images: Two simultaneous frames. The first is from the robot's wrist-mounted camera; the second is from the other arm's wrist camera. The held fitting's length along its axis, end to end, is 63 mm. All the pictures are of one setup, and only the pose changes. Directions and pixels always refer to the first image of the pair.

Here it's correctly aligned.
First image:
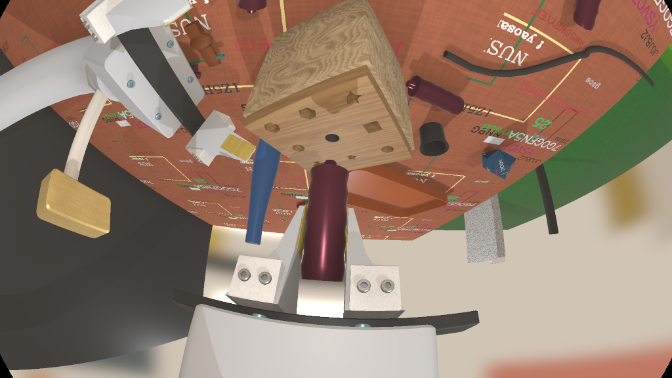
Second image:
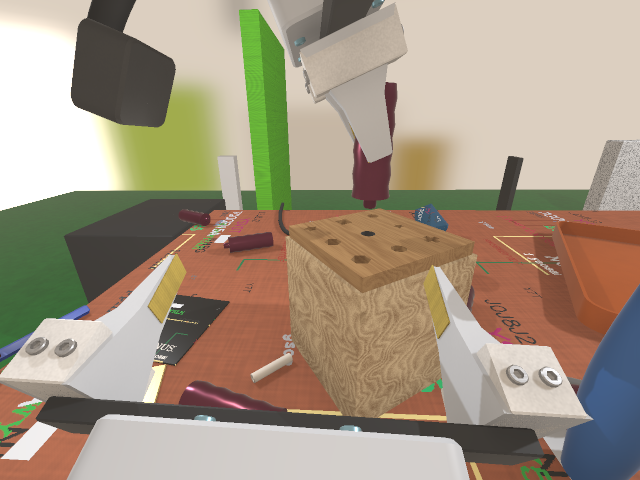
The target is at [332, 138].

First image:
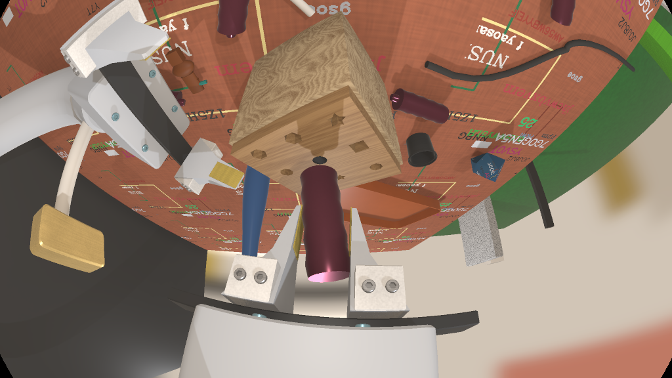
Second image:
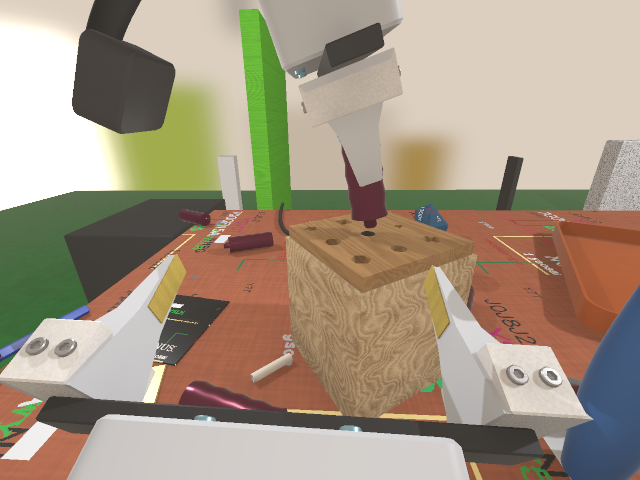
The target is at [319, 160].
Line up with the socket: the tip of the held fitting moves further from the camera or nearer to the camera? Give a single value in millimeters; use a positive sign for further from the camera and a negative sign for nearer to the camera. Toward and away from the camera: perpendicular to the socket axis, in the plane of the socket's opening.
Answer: -1
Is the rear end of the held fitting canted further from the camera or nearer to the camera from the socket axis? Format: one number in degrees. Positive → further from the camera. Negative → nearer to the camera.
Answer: -10
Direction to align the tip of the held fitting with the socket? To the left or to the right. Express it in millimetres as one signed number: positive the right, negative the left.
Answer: 1
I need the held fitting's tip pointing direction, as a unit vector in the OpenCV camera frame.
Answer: [-0.13, -0.81, 0.58]

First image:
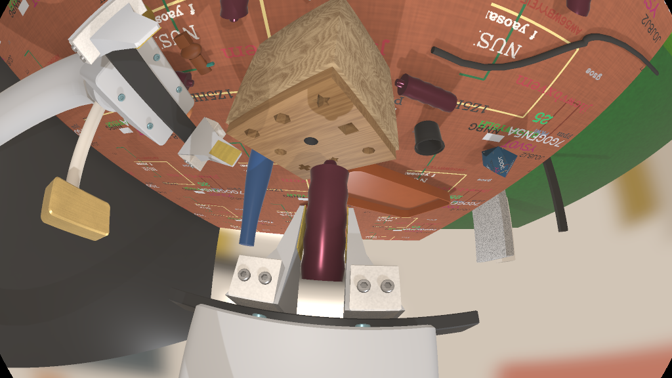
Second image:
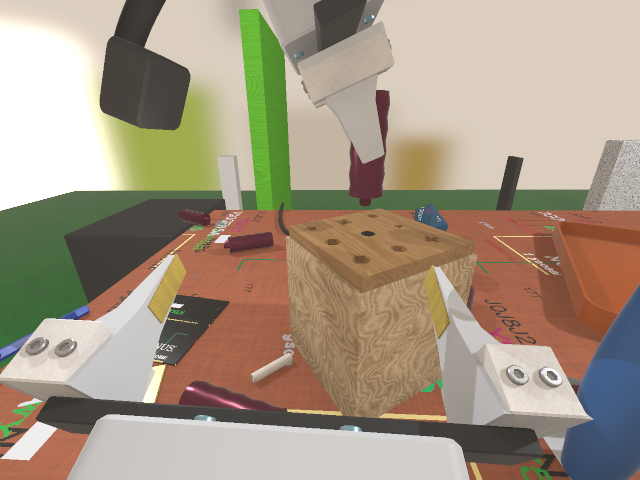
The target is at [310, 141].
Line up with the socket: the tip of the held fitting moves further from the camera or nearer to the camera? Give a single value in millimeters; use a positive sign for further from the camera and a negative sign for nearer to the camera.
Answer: 3
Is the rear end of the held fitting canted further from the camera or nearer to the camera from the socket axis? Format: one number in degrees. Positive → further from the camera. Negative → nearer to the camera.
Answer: 0
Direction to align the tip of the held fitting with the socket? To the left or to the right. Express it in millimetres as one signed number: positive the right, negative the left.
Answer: -12
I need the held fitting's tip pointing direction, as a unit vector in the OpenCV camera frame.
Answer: [0.05, -0.92, 0.38]

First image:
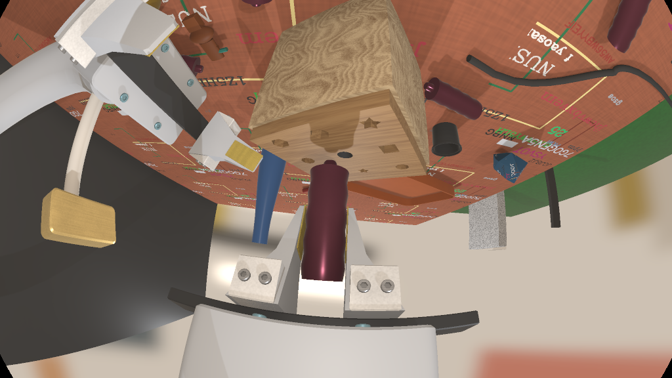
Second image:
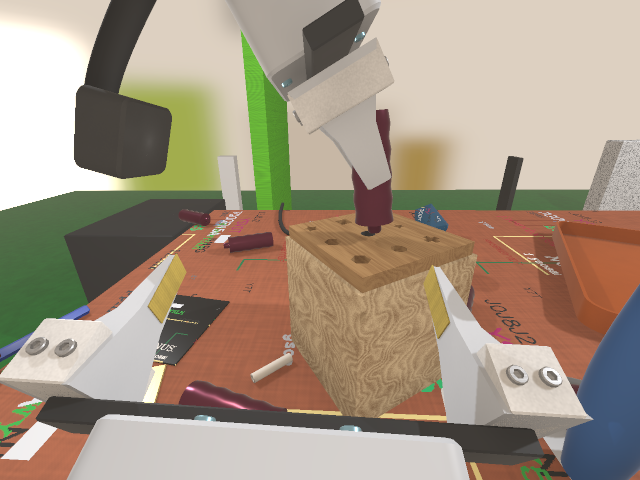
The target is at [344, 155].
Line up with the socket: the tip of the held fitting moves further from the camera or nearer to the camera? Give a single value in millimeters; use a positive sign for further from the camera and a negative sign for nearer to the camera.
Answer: -3
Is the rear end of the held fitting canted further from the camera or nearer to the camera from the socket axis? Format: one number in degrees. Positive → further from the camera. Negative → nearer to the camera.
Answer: -6
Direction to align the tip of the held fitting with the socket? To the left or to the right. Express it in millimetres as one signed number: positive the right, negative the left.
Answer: 8
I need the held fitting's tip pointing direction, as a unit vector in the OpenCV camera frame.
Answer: [0.05, -0.92, 0.38]

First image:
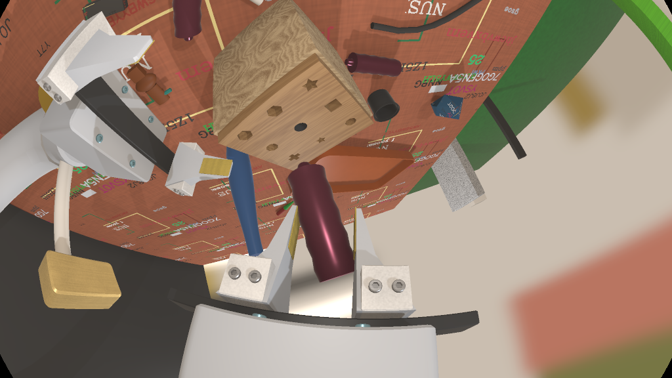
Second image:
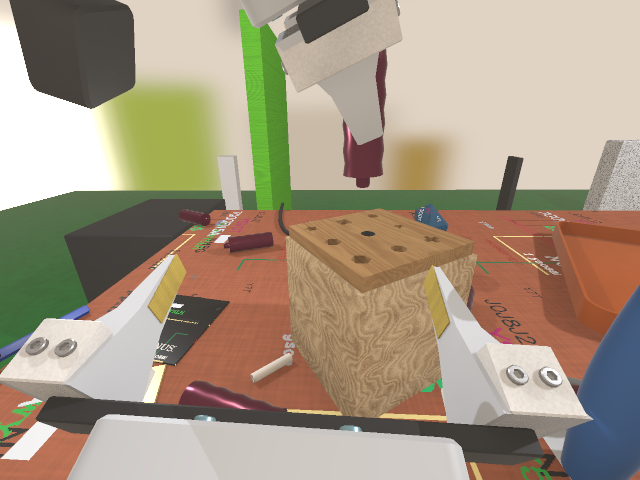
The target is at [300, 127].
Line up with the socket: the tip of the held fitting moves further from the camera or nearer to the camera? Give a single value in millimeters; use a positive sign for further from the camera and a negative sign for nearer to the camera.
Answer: 5
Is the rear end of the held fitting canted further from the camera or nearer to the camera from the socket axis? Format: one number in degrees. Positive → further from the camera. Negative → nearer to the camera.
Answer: -2
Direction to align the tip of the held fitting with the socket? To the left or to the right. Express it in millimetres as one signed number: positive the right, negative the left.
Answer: 5
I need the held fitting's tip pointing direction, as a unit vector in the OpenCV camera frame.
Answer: [-0.31, -0.87, 0.38]
